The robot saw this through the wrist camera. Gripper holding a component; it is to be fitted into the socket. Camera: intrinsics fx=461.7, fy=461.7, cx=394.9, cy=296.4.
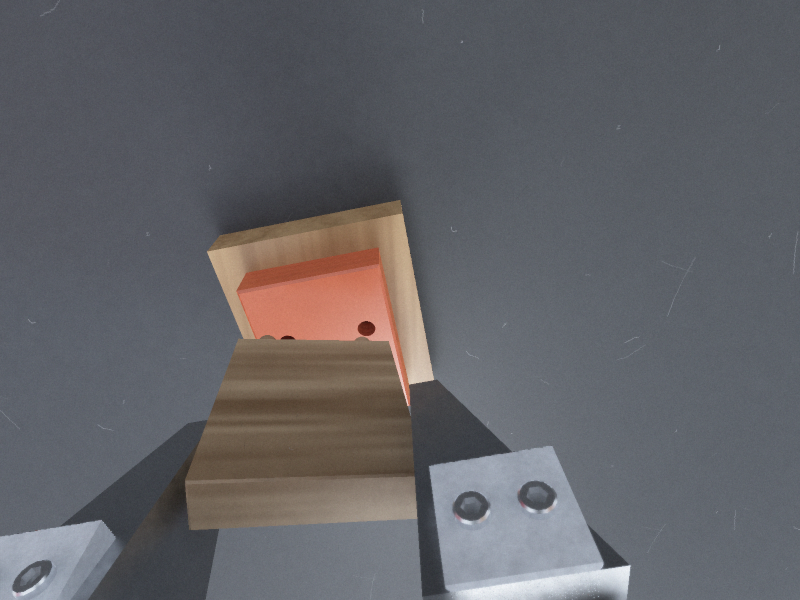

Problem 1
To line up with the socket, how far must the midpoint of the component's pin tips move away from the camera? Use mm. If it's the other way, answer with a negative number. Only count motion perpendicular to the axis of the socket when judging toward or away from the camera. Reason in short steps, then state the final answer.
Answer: Tip at (315, 342), socket at (327, 335)
Gap along the axis ≈ 18.0 mm
Pushed straight in, it lands at (321, 311)
Its miss has a component of 22.7 px toward the camera
Scale that way ≈ 2.53 px/mm
Offset = 22.7 / 2.53 = 9.0 mm
Final answer: 9.0

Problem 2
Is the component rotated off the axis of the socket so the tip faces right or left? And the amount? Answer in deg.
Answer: left, 4°

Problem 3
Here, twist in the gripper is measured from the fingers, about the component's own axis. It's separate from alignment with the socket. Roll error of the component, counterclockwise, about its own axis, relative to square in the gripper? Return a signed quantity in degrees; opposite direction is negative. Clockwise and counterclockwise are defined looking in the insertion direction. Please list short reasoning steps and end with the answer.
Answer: Across its tip, its midline runs from (258, 342) to (370, 343)
Square in the fingers, that would run from (261, 355) to (368, 330)
So it's rolled about 16° clockwise
Final answer: -16

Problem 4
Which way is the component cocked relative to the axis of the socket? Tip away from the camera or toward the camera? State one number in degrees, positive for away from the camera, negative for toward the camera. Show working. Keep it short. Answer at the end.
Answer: Tip at (315, 342)
50 mm back along its center line: (311, 458)
If it were straight, that would be at (288, 484)
The difference has a component of 25.3 px toward the camera
At about 3.51 px/mm, that's 25.3 / 3.51 = 7.2 mm
Its back end leans asin(7.2 / 50) = 8° that way, so its tip points away from the camera
Final answer: 8

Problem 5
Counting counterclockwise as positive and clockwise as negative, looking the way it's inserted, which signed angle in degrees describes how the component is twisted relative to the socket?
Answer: -17°

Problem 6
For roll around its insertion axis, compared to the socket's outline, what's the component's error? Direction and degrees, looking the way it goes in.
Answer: Clockwise 17°
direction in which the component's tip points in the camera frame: [-0.14, -0.36, 0.92]
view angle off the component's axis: 27°
